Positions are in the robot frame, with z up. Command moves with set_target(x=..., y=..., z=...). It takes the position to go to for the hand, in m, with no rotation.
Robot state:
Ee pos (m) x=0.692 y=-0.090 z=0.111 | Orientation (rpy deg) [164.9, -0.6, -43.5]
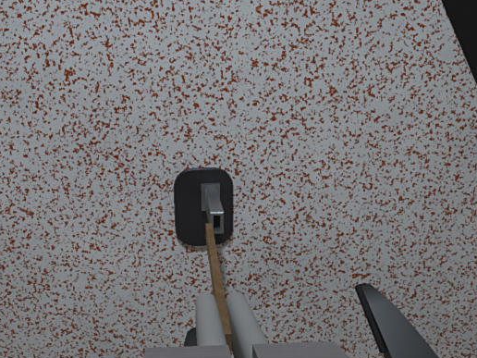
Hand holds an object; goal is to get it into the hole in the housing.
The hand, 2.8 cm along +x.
set_target(x=0.720, y=-0.090, z=0.111)
